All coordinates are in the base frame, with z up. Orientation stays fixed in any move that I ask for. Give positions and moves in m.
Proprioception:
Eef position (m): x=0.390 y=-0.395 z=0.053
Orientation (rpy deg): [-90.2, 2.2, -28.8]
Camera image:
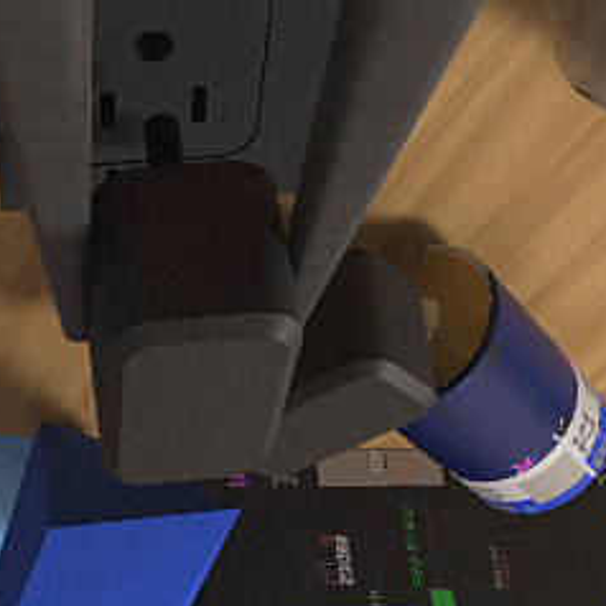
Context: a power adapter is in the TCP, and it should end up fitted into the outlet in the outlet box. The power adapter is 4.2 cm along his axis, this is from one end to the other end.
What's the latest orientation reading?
[-90.2, 2.2, -28.8]
